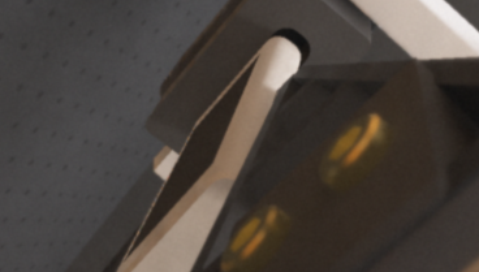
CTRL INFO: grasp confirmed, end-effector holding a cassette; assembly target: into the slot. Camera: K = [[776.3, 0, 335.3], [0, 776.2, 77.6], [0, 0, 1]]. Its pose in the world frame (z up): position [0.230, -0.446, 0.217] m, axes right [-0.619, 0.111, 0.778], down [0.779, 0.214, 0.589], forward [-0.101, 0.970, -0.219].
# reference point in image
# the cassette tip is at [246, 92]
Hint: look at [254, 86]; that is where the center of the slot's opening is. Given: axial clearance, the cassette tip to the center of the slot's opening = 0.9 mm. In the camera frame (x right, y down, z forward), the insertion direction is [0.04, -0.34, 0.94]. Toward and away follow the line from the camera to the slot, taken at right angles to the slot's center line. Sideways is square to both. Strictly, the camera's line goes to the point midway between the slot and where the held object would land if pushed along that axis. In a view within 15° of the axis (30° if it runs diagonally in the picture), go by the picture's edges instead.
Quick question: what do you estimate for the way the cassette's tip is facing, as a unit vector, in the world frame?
[-0.39, 0.84, -0.37]

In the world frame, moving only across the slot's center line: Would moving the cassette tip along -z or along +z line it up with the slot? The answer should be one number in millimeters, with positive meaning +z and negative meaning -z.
+0.6

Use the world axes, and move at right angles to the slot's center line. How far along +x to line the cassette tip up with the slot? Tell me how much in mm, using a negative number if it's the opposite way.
-1.3

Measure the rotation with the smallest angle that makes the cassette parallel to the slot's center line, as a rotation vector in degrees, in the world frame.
[0, 0, 0]

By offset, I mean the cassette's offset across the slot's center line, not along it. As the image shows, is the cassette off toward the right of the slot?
No

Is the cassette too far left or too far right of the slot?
left

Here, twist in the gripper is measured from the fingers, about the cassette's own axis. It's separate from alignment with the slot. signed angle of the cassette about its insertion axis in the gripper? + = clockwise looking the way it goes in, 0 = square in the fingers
-3.6°

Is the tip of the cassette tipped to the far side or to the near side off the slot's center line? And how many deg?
Near side, 0.1 degrees

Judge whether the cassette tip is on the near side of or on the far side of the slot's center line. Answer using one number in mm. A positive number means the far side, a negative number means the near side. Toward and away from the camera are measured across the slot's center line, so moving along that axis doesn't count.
+1.2

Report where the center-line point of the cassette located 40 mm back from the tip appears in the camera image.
[196, 213]

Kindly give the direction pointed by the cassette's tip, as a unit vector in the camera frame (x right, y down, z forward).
[0.04, -0.34, 0.94]

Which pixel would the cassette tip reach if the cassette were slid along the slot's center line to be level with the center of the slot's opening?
[247, 90]

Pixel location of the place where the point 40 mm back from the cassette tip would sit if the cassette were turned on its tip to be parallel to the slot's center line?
[197, 212]
